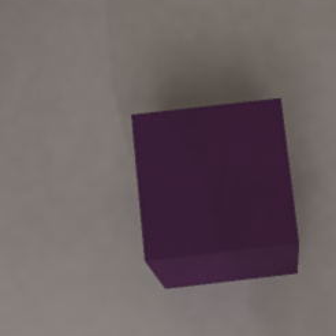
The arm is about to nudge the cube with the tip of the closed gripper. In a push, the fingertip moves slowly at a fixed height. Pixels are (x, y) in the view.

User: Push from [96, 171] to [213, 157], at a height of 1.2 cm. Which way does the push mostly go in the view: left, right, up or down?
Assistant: right

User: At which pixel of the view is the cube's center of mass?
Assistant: [219, 199]

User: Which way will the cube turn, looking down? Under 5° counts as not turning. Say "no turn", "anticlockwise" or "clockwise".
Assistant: clockwise
